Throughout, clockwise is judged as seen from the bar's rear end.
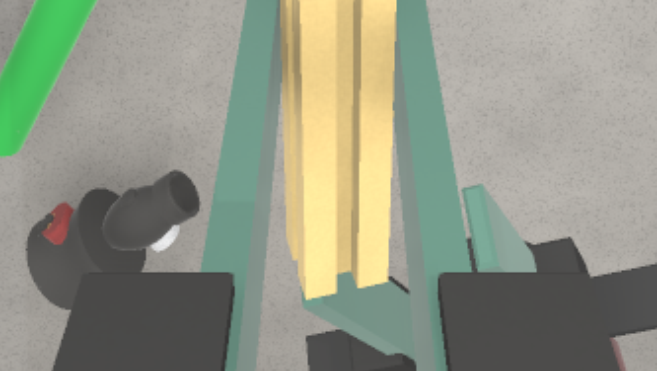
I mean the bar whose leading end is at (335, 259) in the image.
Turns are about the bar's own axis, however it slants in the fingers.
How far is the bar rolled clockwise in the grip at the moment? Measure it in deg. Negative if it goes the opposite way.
-16
